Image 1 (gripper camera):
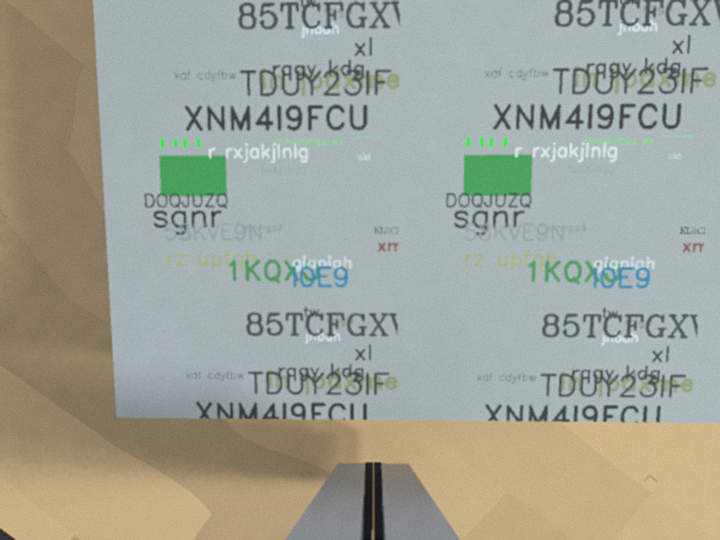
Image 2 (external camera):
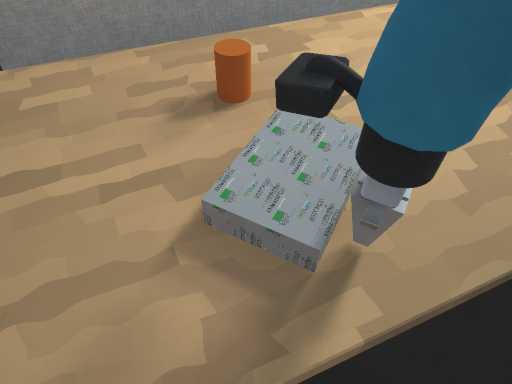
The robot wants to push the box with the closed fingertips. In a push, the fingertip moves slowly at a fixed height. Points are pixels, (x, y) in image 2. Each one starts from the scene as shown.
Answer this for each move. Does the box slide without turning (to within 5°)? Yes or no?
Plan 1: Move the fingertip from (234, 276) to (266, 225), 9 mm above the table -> Yes
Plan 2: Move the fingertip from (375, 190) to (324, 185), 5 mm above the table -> Yes
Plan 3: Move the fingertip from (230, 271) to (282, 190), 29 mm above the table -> Yes
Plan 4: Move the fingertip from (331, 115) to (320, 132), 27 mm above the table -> Yes
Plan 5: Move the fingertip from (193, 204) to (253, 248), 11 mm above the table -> No
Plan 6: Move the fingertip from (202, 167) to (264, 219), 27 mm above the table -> No
